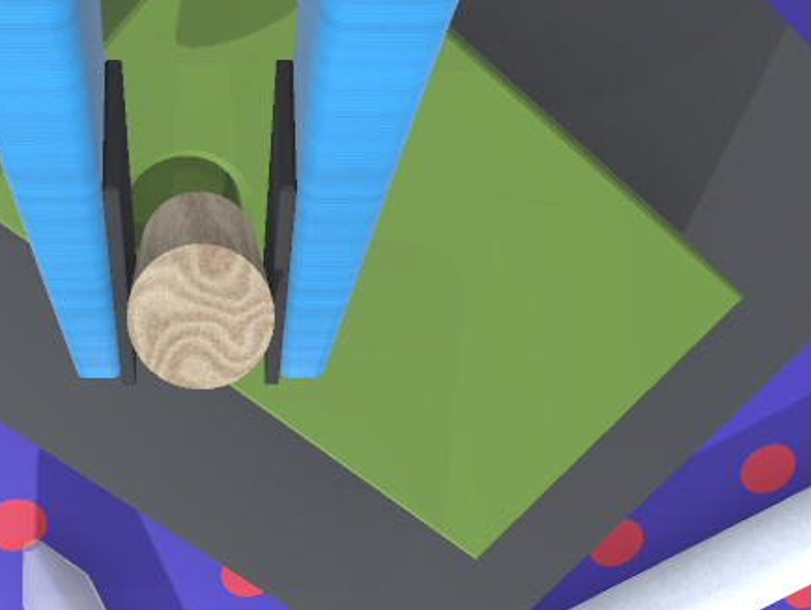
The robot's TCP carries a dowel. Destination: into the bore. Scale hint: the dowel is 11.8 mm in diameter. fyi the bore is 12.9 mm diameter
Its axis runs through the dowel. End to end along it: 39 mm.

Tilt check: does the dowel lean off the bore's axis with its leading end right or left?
Right

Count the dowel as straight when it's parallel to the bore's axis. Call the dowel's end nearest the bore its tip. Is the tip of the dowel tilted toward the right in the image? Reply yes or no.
yes

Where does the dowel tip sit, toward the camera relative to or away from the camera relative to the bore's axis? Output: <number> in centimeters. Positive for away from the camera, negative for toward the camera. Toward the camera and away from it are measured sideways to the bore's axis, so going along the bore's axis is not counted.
-0.1

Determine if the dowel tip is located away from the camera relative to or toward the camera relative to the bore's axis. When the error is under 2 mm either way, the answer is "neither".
neither

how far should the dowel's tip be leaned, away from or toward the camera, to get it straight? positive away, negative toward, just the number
-19.1°
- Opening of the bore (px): (184, 216)
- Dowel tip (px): (198, 249)
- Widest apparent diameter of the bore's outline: 120 px
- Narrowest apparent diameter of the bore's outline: 109 px
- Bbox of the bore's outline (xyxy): [124, 159, 243, 270]
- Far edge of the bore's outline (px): (203, 266)
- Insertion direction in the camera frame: [-0.17, -0.47, 0.86]
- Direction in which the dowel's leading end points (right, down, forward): [-0.01, -0.20, 0.98]
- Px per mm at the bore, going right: 9.4
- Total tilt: 19.2°
